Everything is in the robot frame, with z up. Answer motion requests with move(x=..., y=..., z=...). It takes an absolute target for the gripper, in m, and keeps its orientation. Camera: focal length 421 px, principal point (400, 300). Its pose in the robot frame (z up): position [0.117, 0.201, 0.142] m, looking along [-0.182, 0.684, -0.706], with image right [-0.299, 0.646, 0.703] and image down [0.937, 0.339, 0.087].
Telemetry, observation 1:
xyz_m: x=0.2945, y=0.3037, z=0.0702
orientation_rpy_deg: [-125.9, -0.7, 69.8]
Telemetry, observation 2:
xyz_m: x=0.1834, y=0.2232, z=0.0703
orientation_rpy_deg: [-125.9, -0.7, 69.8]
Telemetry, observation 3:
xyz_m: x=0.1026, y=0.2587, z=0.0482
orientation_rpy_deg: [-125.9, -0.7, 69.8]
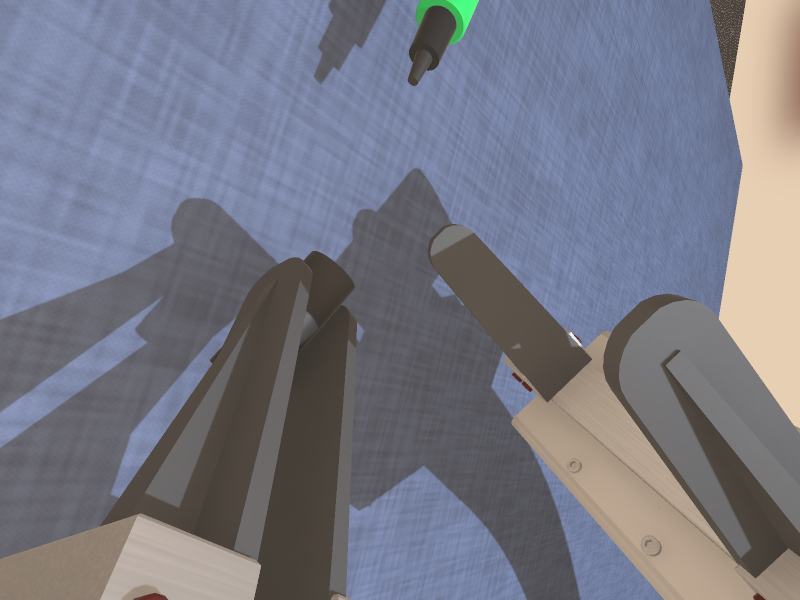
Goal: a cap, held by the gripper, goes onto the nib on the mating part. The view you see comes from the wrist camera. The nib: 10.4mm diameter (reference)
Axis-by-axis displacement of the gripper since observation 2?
x=-0.0808, y=0.0355, z=-0.0221
